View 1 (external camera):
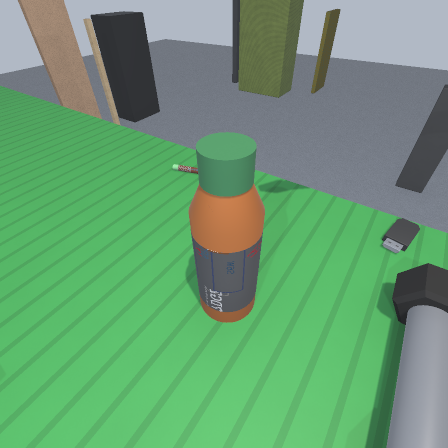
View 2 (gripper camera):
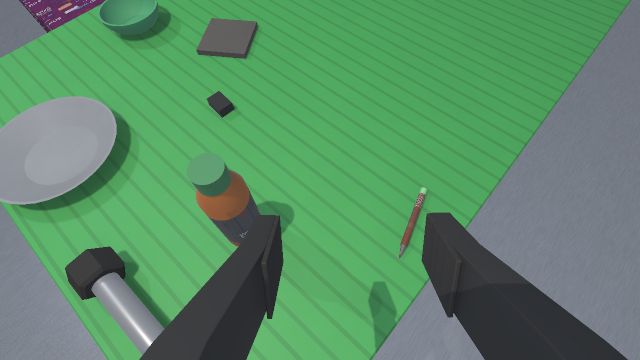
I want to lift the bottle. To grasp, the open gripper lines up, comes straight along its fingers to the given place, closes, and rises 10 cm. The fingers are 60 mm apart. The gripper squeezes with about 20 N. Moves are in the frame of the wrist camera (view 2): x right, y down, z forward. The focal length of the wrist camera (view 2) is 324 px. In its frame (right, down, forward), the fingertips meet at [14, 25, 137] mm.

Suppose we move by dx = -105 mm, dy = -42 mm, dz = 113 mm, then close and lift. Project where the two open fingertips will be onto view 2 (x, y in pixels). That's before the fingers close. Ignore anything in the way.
[163, 158] and [240, 157]

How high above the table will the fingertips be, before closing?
122 mm

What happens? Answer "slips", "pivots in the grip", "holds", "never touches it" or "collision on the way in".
holds

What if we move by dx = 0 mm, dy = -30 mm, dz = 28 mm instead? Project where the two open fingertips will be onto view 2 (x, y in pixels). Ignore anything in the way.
[288, 170] and [406, 168]

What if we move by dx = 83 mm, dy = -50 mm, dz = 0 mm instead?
[476, 121] and [620, 118]
